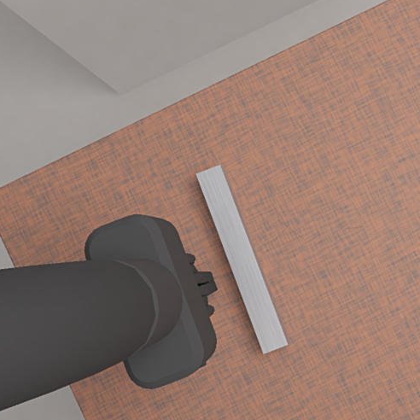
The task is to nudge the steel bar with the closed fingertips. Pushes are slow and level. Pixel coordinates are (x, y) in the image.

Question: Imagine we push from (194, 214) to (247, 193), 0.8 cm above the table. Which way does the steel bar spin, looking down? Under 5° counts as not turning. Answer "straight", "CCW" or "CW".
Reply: CW

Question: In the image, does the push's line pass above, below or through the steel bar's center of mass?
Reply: Above it
